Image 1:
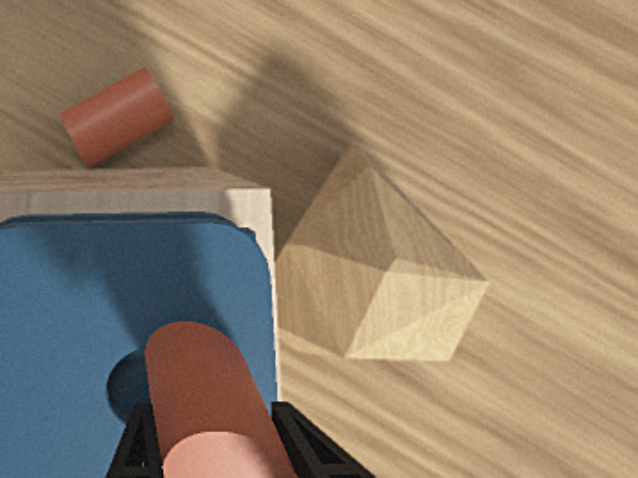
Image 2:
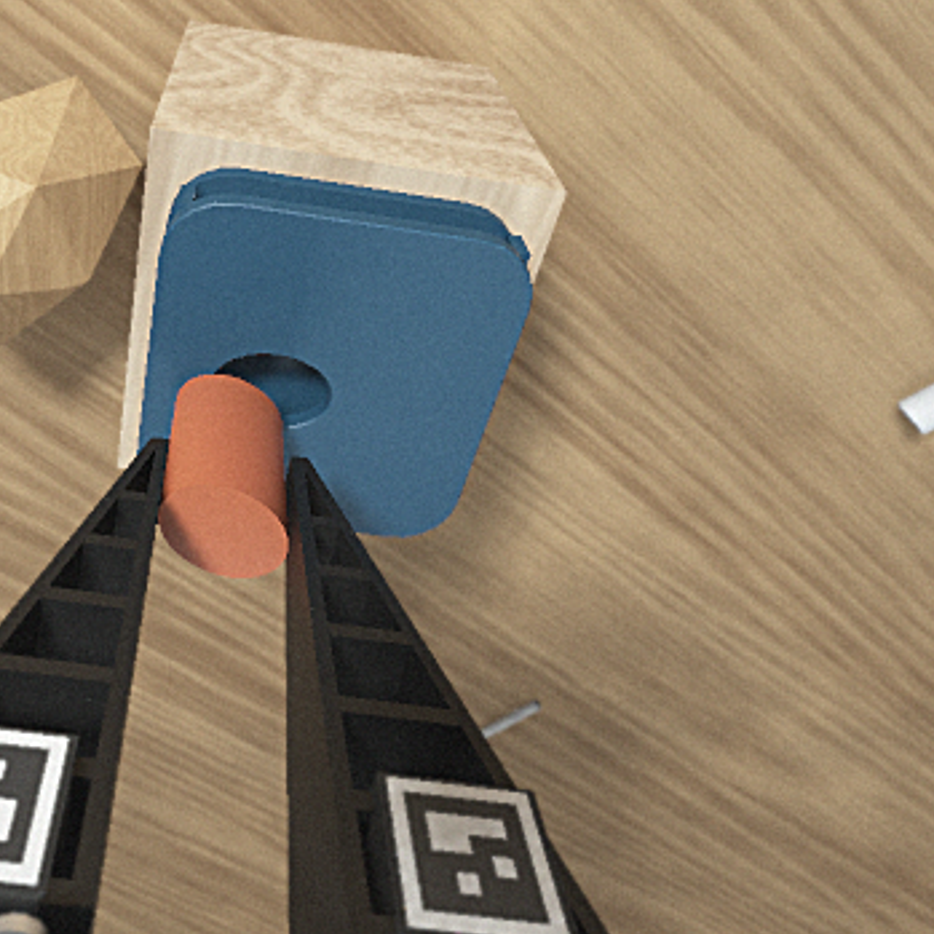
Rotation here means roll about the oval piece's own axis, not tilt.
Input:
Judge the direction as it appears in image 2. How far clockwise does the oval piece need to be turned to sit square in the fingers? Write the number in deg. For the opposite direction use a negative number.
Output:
-24

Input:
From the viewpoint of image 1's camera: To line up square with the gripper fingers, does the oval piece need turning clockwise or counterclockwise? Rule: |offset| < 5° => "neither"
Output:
counterclockwise

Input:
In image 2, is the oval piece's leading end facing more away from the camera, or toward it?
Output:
away

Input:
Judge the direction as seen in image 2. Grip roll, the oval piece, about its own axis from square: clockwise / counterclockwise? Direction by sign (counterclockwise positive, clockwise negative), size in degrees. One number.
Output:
-24

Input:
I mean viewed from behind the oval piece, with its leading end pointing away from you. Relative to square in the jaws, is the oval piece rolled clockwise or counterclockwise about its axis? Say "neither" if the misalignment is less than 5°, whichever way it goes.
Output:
clockwise
